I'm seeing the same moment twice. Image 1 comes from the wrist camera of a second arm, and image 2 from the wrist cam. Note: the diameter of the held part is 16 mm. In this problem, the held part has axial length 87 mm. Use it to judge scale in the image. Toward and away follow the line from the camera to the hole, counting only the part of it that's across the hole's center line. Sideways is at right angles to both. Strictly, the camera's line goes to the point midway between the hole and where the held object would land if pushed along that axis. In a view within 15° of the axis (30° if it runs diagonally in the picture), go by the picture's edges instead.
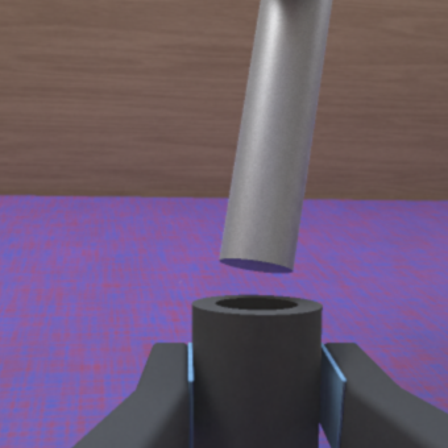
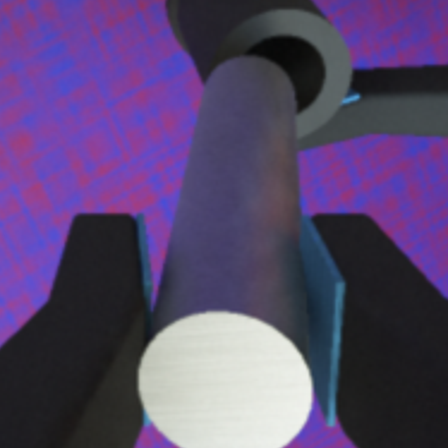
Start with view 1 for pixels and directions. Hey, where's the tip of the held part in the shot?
(255, 266)
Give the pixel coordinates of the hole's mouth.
(256, 303)
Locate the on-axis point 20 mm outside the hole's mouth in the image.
(257, 204)
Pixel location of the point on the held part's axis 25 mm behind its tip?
(272, 155)
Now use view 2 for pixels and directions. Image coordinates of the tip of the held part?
(248, 100)
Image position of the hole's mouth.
(279, 78)
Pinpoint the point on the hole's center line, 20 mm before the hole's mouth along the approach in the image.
(309, 127)
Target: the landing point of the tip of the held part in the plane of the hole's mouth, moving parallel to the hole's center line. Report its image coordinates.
(239, 83)
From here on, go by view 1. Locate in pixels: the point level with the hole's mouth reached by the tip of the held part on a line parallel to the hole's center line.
(255, 298)
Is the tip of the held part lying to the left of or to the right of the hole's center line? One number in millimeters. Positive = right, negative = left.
0
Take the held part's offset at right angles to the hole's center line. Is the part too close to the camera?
No.
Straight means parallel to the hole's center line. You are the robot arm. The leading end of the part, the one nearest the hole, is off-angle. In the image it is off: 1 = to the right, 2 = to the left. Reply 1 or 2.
2
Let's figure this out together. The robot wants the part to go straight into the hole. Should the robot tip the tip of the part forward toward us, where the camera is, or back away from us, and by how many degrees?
Back away from us, 13 degrees.
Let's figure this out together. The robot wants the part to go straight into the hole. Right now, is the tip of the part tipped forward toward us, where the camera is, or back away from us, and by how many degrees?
Forward toward us, 13 degrees.
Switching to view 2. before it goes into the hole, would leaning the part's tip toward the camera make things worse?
no
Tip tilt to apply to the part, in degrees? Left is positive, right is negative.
+9°
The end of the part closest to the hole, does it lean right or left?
It leans right.
